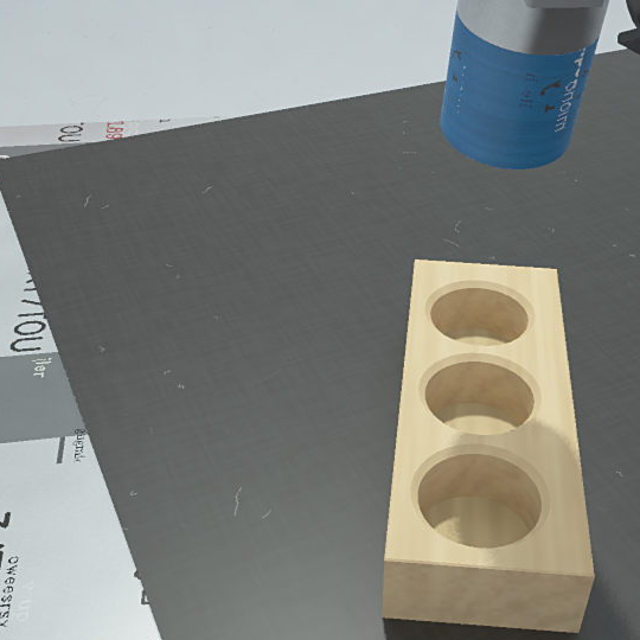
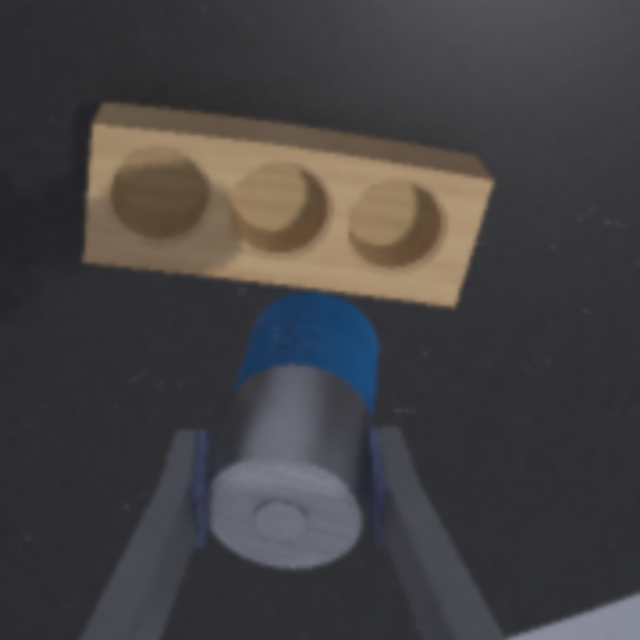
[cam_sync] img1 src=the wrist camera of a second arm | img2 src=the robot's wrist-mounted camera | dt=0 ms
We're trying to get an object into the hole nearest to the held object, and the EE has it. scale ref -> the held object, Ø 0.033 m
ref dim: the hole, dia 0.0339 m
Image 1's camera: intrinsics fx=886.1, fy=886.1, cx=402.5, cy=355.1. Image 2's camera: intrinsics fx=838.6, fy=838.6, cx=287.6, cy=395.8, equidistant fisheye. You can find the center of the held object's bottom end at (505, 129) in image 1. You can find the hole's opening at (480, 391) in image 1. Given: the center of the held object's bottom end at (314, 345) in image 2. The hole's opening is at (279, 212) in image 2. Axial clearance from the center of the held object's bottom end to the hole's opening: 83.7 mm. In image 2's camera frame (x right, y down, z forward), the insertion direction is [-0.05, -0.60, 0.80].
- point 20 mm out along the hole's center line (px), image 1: (486, 340)
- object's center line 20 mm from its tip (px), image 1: (520, 58)
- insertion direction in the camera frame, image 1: [-0.04, 0.77, 0.63]
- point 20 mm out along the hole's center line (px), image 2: (281, 237)
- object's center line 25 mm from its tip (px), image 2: (303, 406)
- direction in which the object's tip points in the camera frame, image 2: [0.13, -0.63, 0.77]
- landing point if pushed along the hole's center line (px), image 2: (295, 210)
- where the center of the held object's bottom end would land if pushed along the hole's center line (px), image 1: (475, 379)
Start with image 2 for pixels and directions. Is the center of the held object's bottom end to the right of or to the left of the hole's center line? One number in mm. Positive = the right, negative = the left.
5.5
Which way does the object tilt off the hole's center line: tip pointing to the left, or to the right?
right
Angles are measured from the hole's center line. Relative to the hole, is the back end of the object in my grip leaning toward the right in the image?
No
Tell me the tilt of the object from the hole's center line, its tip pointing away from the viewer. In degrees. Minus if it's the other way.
-1
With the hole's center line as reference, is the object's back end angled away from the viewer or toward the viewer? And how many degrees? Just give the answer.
1 deg away
